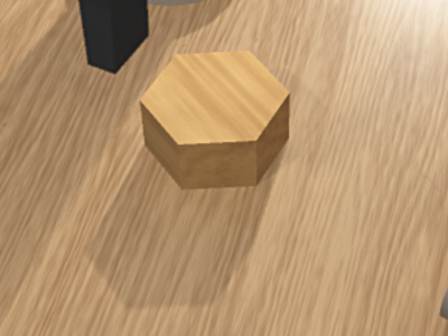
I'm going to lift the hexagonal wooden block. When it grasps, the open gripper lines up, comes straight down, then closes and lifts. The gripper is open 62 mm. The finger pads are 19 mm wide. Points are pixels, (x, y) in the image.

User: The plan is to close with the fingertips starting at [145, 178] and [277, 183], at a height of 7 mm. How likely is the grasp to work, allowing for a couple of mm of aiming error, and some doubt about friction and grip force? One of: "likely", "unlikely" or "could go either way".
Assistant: could go either way
